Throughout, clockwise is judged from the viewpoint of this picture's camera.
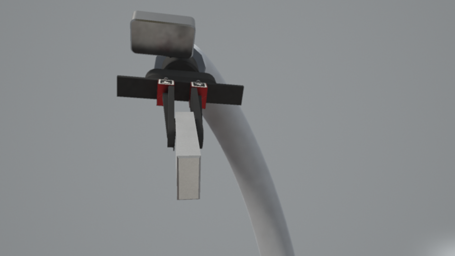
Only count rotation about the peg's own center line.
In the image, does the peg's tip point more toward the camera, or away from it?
Toward
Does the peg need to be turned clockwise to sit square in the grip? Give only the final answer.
Yes
